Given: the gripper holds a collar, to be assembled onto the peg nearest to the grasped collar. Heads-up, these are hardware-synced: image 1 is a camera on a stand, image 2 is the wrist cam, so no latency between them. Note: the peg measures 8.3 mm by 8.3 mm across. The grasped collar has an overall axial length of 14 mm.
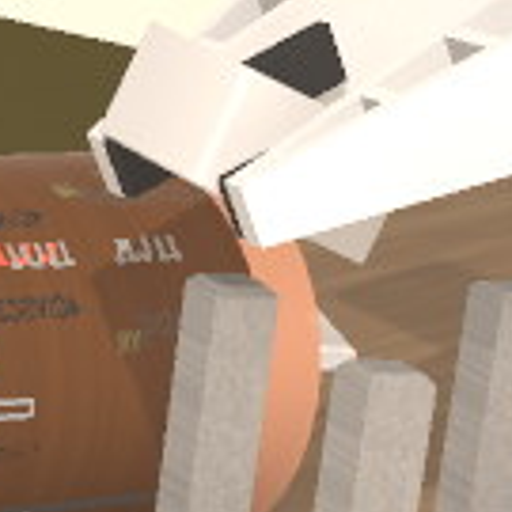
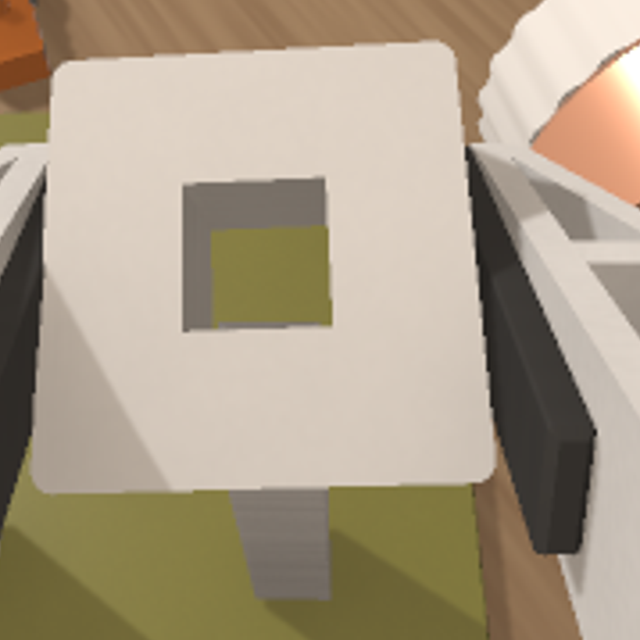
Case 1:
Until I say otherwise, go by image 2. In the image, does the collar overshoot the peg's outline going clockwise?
No.
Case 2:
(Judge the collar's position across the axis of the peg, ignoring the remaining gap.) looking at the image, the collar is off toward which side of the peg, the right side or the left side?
the right side
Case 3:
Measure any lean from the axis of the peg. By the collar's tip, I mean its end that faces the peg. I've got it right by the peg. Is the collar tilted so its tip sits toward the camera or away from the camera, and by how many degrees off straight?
Tip away from the camera, 20°
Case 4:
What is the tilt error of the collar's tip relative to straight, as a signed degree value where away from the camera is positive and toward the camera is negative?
+20°
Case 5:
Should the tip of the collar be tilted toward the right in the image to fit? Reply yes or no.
no
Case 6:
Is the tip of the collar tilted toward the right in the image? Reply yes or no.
yes
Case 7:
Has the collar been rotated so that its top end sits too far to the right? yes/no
no
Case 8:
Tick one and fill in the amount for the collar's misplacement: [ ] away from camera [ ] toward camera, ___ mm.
Away from camera, 1.3 mm
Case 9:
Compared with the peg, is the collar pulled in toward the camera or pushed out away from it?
Pushed out
